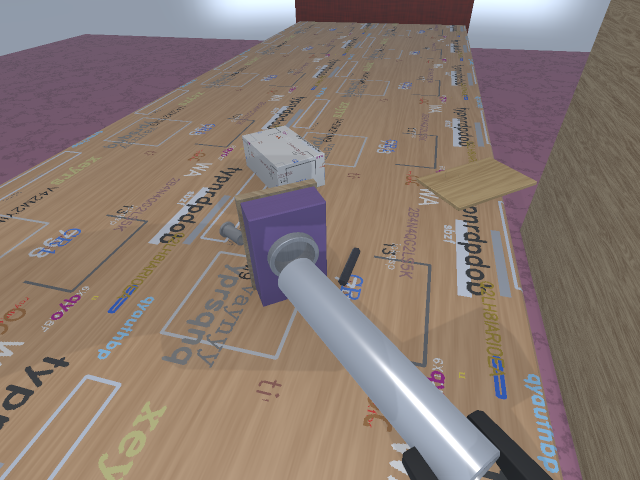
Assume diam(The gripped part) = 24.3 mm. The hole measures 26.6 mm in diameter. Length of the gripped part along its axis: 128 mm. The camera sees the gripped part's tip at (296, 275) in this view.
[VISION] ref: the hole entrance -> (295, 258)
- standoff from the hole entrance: 15.9 mm
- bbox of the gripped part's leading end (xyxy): [277, 257, 313, 291]
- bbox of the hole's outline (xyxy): [274, 241, 314, 275]
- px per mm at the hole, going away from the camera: 1.2
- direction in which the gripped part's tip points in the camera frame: [-0.57, -0.52, 0.64]
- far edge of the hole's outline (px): (302, 272)
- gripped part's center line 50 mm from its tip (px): (348, 333)

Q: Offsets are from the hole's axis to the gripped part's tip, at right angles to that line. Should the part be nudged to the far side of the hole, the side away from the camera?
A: Yes

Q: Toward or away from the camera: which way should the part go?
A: Away from the camera

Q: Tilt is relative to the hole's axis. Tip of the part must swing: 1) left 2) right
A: 2

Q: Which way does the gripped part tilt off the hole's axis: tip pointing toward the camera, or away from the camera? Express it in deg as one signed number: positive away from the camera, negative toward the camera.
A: -4

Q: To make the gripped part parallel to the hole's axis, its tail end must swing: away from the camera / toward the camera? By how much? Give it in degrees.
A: toward, 4°
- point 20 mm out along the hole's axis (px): (306, 279)
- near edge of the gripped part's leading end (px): (289, 262)
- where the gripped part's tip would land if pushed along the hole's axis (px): (287, 258)
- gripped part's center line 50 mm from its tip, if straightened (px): (330, 341)
